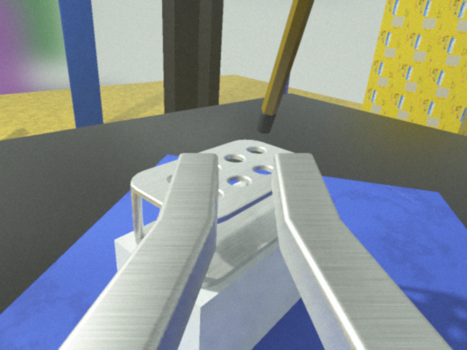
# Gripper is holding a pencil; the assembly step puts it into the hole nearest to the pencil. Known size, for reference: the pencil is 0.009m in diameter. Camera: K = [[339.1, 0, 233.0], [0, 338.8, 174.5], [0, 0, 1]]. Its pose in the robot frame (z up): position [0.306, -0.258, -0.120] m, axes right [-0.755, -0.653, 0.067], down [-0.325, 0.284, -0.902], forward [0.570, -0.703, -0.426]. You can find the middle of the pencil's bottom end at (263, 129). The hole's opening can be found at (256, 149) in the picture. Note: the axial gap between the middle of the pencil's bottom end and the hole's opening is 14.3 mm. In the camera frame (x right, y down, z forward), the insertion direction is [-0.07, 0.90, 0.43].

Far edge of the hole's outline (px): (256, 146)
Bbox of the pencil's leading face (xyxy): [257, 126, 268, 133]
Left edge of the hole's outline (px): (246, 148)
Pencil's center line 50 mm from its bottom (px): (287, 52)
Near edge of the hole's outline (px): (255, 153)
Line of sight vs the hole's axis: 69°
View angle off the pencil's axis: 51°
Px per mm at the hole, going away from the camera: 0.6
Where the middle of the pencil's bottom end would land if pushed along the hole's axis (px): (260, 152)
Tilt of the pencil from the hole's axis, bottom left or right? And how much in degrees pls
Left, 9°
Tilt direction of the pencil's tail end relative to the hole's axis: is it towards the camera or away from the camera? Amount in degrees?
Towards, 22°
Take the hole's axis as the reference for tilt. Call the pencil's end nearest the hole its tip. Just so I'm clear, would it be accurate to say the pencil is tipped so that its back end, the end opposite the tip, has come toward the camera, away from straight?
Yes
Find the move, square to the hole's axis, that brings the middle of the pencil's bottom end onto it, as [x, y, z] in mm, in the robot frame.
[4.3, -1.2, 0.0]
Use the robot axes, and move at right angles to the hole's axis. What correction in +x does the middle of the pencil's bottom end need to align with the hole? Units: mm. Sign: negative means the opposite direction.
4.3
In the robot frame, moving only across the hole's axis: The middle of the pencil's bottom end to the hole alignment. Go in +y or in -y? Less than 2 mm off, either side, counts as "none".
none
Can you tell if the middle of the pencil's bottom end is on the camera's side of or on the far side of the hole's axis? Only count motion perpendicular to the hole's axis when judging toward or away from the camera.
Camera's side
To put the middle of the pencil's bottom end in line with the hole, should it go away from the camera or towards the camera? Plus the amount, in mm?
Away, 3.5 mm
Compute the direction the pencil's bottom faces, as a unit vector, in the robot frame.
[0.33, -0.22, -0.92]
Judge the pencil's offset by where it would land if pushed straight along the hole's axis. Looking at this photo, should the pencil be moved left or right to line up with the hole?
It should be moved left.
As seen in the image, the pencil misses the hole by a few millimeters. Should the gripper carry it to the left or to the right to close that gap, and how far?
To the left, 2.9 mm
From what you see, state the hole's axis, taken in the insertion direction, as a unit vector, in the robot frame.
[0.00, 0.00, -1.00]
